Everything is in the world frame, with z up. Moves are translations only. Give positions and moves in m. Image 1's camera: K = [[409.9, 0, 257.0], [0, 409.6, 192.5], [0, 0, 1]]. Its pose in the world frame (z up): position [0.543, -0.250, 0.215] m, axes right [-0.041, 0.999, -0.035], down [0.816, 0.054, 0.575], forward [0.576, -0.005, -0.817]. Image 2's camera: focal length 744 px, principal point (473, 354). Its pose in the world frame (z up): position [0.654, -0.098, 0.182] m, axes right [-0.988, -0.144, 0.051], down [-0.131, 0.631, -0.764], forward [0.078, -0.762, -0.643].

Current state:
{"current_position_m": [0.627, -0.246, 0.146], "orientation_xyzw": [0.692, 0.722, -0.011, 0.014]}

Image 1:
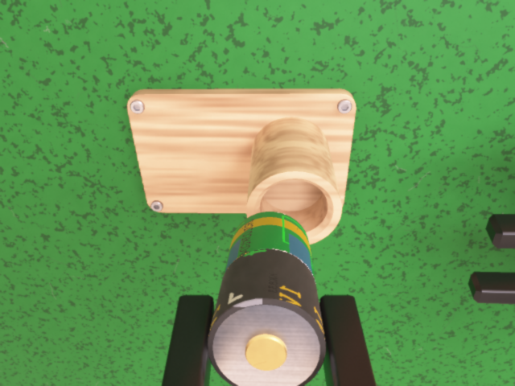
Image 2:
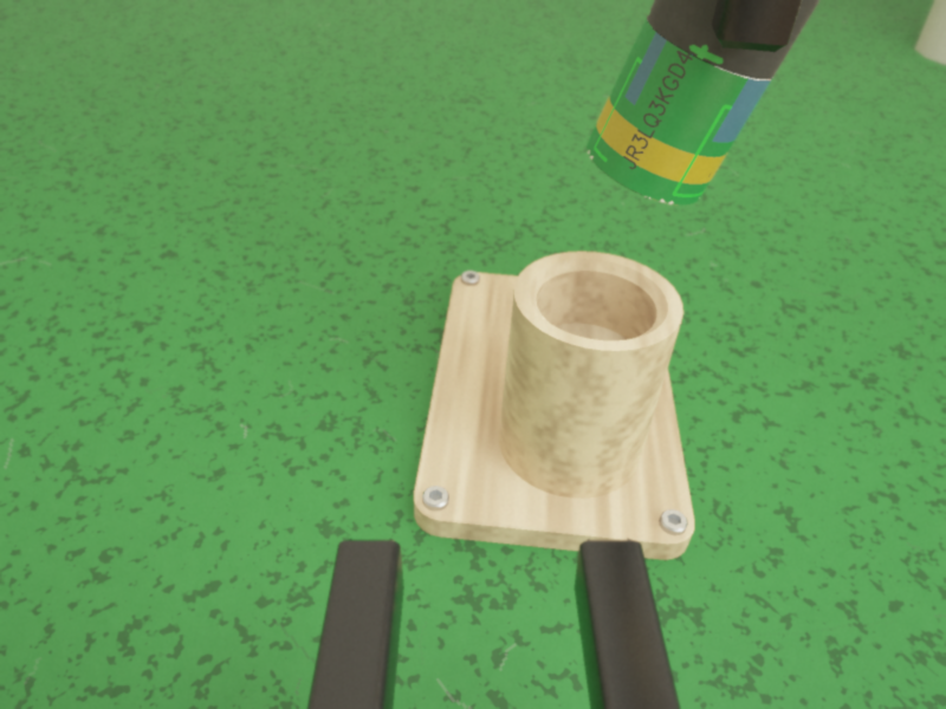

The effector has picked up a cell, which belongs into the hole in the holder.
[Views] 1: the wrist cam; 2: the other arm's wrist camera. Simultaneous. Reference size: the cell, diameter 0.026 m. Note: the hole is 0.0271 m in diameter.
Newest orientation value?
[0.692, 0.722, -0.011, 0.014]
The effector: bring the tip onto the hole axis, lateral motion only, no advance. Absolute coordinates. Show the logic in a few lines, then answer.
Now at [0.627, -0.246, 0.146]
Move by [0.005, 0.009, 0.000]
x: 0.627 + 0.005 = 0.632
y: -0.246 + 0.009 = -0.237
z: 0.146 + 0.000 = 0.146
Answer: [0.632, -0.237, 0.146]
